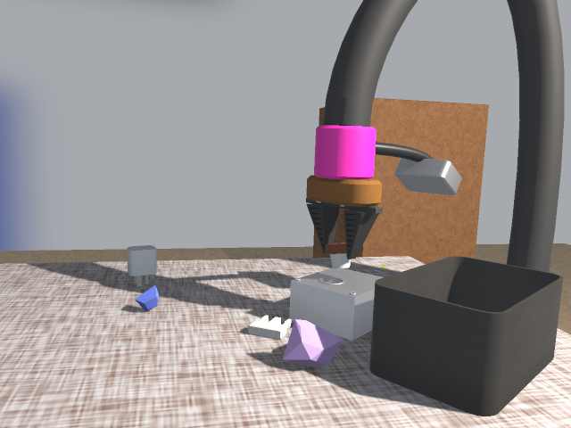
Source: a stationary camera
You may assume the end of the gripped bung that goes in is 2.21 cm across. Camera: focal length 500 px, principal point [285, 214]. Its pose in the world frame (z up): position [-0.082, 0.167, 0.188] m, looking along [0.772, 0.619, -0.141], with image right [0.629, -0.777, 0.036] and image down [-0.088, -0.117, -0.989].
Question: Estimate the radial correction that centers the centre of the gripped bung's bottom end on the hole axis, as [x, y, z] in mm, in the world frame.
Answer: [-12.5, 2.8, 0.0]
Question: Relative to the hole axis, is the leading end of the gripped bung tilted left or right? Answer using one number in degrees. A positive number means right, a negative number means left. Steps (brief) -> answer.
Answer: Leading end at [341, 267]
20 mm back along its center line: [340, 248]
If it were straight, that would be at [342, 249]
The difference has a component of 2.0 px left
At about 0.94 px/mm, that's 2.0 / 0.94 = 2.1 mm
Its tail end leans asin(2.1 / 20) = 6° that way, so its leading end points right
Final answer: 6
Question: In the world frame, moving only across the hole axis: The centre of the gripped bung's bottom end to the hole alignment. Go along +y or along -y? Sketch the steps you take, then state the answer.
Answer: Move right ≈ -9.0 mm, along [0.54, -0.84, 0.00]
Move to the far side ≈ -9.1 mm, along [0.84, 0.54, 0.00]
y: -9.0 × -0.84 + -9.1 × 0.54 = 2.6 mm
Final answer: +y
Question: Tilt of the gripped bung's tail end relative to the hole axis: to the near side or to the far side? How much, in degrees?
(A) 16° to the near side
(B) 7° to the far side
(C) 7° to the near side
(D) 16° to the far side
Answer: B
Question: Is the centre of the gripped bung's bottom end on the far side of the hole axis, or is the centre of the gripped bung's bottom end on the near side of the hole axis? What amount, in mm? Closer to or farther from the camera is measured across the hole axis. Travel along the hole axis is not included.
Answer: Can't tell exactly from this view: somewhere between 4.0 mm to the far side and 21.0 mm to the far side. A closer look or another angle would help.
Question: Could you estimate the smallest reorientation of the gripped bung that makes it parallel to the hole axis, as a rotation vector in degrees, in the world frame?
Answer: [9, -3, 0]
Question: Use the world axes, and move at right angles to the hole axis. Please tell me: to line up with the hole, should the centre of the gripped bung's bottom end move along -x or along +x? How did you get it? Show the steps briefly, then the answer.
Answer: Move right ≈ -9.0 mm, along [0.54, -0.84, 0.00]
Move to the far side ≈ -9.1 mm, along [0.84, 0.54, 0.00]
x: -9.0 × 0.54 + -9.1 × 0.84 = -12.5 mm
Final answer: -x
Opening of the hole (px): [332, 280]
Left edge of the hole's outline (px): [321, 279]
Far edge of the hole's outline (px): [332, 277]
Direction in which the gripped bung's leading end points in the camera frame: [0.06, 1.00, 0.00]
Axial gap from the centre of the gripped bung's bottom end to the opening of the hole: 12.0 mm
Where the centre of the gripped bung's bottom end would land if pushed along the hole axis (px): [340, 278]
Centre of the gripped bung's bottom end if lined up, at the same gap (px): [332, 268]
